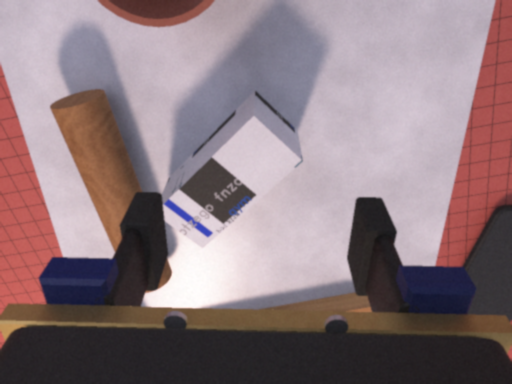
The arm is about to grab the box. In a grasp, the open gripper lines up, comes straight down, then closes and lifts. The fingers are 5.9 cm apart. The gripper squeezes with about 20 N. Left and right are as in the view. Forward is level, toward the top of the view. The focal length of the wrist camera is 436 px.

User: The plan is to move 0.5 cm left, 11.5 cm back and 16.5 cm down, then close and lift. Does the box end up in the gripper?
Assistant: No.

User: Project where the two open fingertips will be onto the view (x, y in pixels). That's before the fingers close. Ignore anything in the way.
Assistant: [215, 225] and [291, 227]

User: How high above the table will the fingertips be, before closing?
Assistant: 2.8 cm

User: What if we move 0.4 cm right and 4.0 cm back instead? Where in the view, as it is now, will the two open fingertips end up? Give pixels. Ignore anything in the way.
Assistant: [189, 315] and [350, 319]

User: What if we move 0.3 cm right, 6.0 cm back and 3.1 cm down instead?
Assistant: [199, 295] and [330, 298]

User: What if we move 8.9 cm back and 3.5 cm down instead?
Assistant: [198, 333] and [318, 336]

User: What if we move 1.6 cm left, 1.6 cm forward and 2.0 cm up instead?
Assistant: [83, 216] and [308, 222]

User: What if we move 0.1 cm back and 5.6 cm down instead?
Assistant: [191, 152] and [328, 156]

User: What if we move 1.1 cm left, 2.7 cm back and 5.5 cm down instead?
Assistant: [171, 204] and [300, 207]

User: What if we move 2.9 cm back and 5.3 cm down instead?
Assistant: [194, 211] and [324, 214]

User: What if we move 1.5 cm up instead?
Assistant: [155, 255] and [359, 260]
